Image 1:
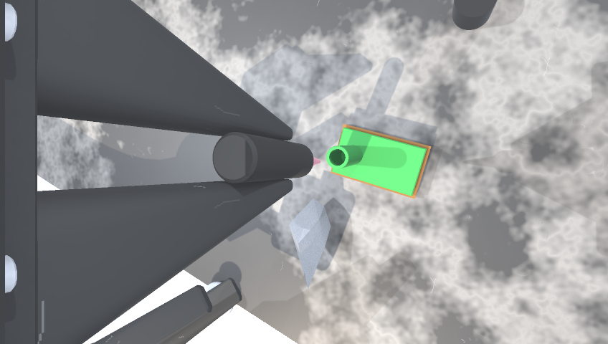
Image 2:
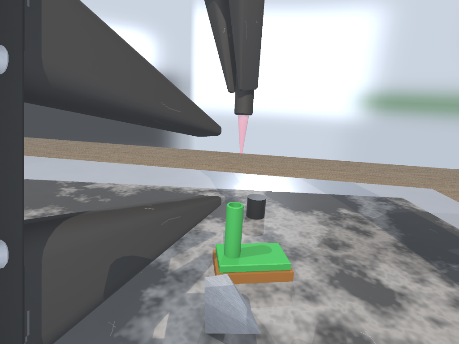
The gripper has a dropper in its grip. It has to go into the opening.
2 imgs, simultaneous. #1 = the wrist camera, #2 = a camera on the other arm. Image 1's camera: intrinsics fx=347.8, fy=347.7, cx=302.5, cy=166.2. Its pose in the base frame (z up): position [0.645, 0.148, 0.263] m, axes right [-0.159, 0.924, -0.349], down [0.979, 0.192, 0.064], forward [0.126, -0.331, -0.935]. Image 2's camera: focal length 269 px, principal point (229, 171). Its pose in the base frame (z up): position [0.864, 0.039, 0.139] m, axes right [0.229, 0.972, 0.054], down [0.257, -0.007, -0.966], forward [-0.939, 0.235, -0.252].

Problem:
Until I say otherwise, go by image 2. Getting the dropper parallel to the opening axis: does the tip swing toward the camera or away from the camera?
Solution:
away

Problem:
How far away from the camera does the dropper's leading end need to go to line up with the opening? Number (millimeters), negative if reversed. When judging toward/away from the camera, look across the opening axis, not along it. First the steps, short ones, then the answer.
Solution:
Image 2: tip at (241, 153), opening at (235, 204)
Image 1: tip at (318, 161), opening at (337, 157)
Let g be the gap along the axis, d the offset away from image 2's camera, and s the offset to the right in image 2
s ≈ 2.1 mm
In image 2 it looks 40.3 mm out along the axis: 0.93 g + 0.37 d = 40.3
In image 1 it looks 0.7 mm across the axis (down is positive): -0.82 d + 0.58 s = 0.7
Solving: g = 43.1 mm, d = 0.6 mm
Answer: -0.6

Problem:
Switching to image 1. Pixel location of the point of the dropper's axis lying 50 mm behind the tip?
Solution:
(279, 159)

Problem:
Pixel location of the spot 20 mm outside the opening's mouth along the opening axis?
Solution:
(328, 158)

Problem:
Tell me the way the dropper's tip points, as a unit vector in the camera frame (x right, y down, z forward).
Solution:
[0.33, 0.00, 0.94]

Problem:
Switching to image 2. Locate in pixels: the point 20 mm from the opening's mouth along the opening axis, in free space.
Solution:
(236, 181)

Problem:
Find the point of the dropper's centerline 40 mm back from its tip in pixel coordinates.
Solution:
(244, 101)

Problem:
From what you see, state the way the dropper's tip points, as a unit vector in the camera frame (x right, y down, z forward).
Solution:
[-0.05, 0.98, 0.19]

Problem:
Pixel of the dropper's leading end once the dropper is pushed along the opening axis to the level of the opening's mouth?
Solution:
(237, 204)

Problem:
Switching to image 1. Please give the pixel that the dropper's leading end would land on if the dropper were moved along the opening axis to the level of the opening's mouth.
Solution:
(340, 158)
